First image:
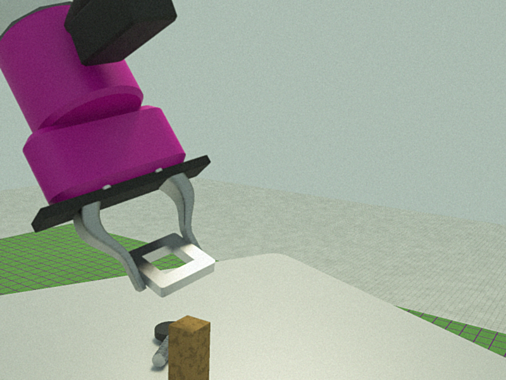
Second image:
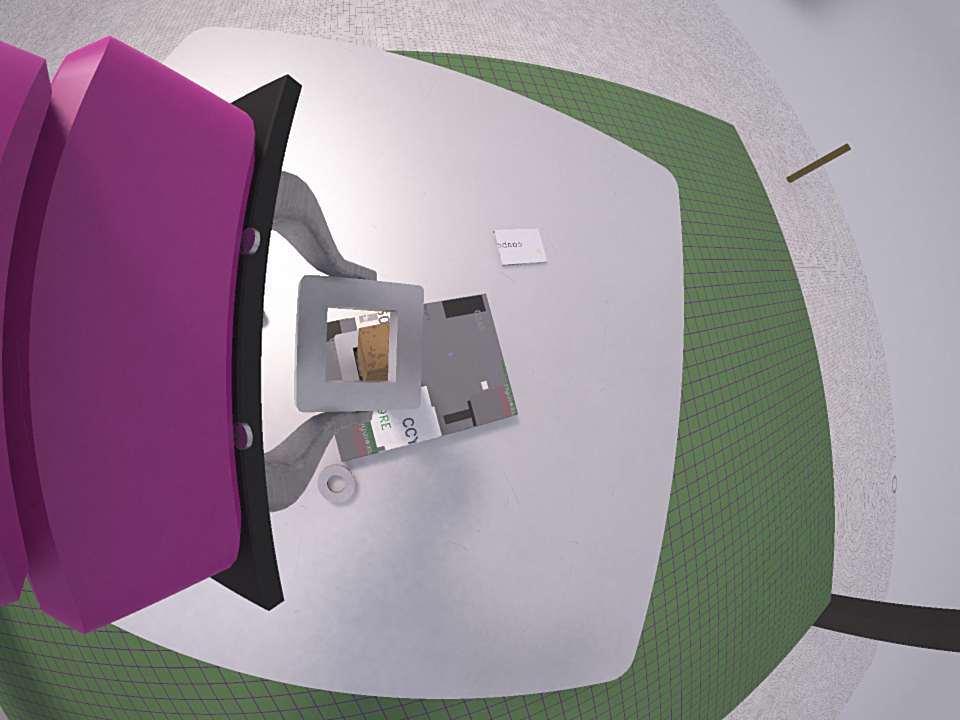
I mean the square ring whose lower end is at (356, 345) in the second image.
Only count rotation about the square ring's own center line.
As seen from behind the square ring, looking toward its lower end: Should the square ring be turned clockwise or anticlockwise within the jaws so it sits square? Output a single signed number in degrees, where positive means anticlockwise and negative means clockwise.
0
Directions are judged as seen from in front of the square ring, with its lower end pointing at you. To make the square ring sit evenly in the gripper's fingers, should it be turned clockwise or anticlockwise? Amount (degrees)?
0°
